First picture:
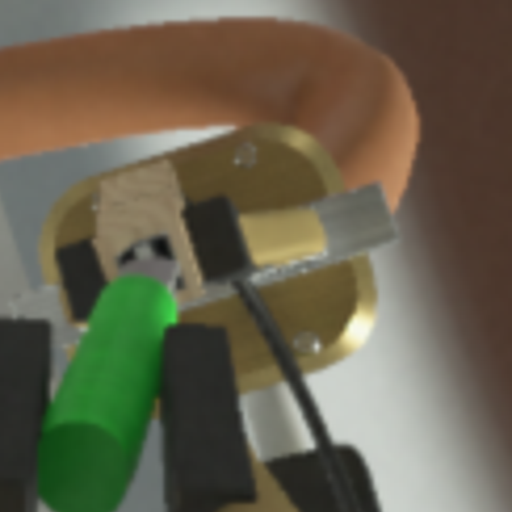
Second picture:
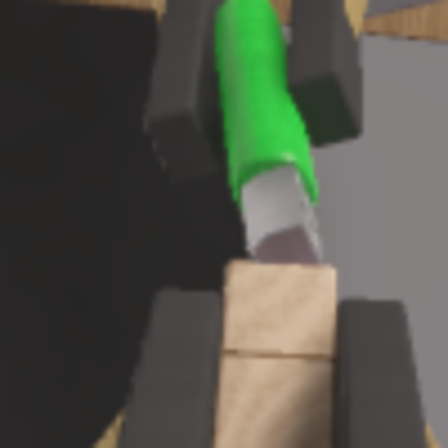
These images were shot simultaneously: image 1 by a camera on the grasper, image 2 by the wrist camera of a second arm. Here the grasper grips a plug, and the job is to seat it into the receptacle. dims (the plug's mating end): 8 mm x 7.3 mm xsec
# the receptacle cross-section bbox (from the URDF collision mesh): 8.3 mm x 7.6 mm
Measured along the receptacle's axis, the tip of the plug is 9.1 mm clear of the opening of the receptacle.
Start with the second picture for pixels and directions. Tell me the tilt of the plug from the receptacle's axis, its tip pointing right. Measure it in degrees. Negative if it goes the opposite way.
7.8
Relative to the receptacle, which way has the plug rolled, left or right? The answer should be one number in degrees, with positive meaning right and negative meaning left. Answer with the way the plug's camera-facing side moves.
-20.7
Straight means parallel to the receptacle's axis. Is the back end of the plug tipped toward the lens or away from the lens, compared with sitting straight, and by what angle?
Away from the lens, 3.5°
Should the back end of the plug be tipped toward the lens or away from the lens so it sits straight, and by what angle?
Toward the lens, 3.5°
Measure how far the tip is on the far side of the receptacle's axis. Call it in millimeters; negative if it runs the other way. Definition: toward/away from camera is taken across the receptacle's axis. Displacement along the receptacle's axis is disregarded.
1.1
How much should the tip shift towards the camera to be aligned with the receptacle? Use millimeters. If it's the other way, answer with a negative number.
1.1
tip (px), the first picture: (149,285)
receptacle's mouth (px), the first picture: (149,269)
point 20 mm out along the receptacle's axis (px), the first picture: (151,324)
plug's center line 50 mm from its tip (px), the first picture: (84,461)
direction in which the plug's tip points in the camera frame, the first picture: [0.17, -0.24, 0.95]
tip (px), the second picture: (285,256)
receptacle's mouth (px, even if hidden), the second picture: (280,305)
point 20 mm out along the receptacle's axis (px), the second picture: (286,189)
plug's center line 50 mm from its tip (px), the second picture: (250,34)
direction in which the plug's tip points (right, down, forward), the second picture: [0.08, 0.58, -0.81]
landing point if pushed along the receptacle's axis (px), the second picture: (282,312)
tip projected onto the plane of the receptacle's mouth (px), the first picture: (148,261)
